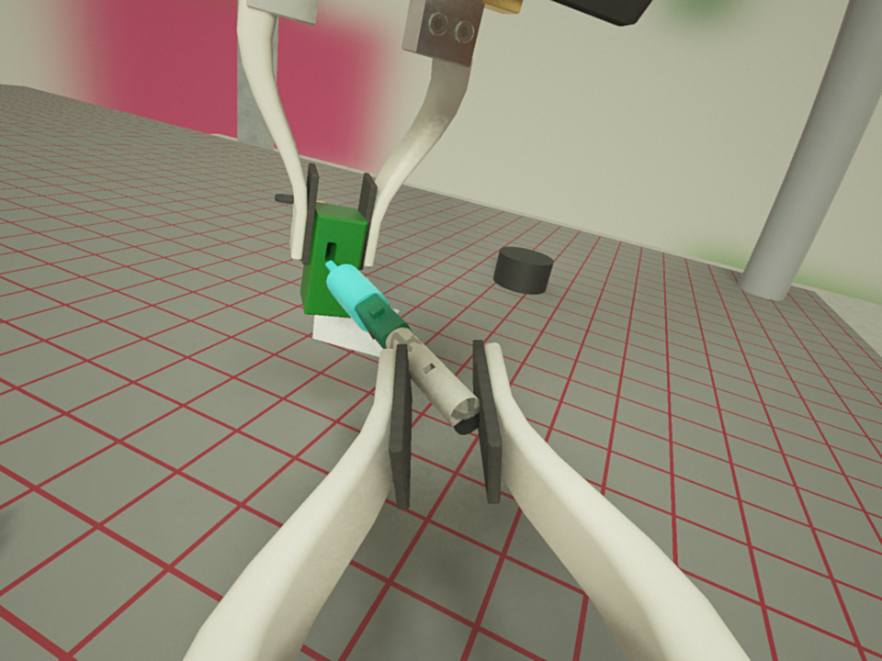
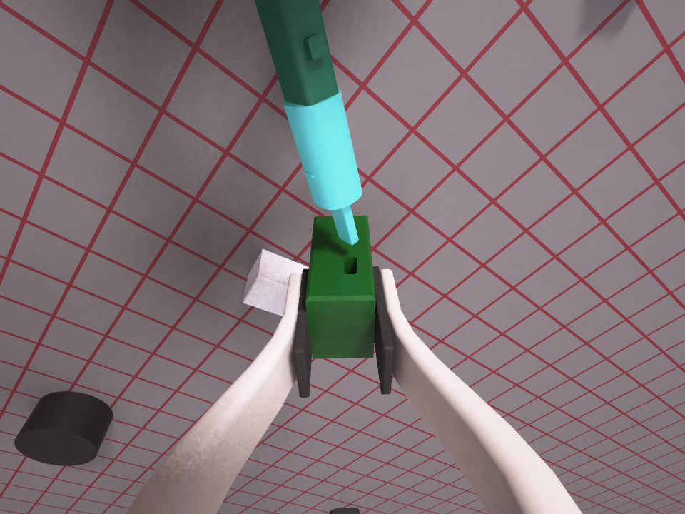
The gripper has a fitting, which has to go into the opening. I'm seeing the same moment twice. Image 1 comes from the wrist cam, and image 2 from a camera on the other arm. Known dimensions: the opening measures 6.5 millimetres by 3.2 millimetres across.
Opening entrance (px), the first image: x=330, y=251
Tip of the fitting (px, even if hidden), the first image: x=331, y=268
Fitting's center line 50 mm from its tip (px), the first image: x=396, y=339
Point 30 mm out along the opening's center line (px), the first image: x=344, y=283
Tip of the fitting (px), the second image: x=348, y=239
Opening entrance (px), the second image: x=350, y=265
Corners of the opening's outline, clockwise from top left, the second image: x=344, y=257, x=356, y=256, x=357, y=274, x=344, y=274
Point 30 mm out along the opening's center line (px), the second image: x=348, y=149
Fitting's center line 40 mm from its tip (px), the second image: x=303, y=65
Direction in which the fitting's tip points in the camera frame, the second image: [0.22, 0.76, 0.61]
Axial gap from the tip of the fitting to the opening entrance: 5 mm
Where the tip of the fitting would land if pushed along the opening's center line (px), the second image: x=349, y=255
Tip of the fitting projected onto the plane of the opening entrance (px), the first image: x=330, y=263
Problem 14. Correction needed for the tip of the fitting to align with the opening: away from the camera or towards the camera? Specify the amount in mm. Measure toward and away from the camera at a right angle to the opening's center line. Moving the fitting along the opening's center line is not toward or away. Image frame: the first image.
Towards, 4 mm
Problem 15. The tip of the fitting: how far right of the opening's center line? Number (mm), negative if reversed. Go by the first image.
-2
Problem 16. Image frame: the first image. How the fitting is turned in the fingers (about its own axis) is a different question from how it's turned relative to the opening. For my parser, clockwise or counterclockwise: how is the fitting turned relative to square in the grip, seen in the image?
counterclockwise
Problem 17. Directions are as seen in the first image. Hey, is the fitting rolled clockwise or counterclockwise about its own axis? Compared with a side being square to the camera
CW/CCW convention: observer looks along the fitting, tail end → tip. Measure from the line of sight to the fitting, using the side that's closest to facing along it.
Clockwise
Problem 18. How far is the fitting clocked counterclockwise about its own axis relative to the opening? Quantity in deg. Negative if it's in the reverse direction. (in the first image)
38
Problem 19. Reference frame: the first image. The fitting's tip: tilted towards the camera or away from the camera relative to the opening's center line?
Towards
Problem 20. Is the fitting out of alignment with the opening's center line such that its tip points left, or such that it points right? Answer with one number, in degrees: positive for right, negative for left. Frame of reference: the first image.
-9
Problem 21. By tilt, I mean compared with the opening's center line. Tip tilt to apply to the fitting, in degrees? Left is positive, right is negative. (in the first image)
-9°
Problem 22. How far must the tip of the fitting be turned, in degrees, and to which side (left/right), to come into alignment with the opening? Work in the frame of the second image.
11 degrees, left
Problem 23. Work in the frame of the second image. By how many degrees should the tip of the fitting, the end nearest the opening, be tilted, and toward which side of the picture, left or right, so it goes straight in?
11° to the left
